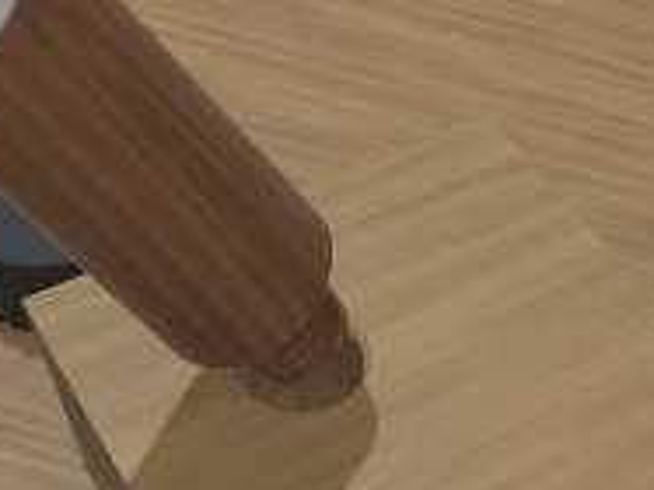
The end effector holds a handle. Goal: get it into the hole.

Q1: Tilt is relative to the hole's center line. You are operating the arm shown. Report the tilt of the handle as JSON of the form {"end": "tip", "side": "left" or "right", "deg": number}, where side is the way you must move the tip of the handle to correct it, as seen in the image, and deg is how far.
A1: {"end": "tip", "side": "left", "deg": 24}

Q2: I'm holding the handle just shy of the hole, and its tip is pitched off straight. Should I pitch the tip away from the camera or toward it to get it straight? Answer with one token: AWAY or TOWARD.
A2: TOWARD
